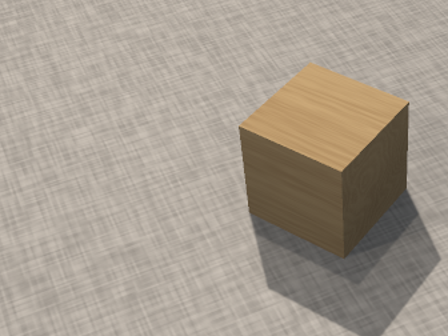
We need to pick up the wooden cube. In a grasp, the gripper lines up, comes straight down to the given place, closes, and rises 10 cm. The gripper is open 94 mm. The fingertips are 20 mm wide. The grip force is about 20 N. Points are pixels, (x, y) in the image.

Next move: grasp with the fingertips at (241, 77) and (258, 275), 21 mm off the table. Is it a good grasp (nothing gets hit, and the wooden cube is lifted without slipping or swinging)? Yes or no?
No
